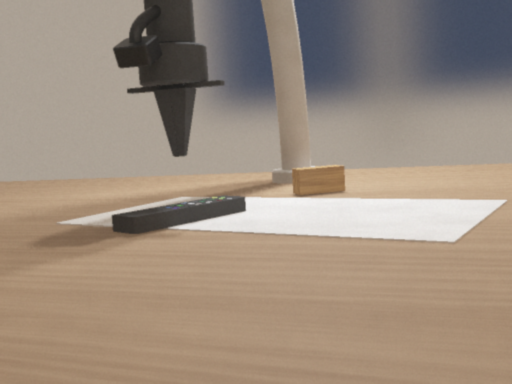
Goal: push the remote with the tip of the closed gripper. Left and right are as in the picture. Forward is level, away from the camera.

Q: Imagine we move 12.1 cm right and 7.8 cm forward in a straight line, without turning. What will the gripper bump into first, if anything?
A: Nothing
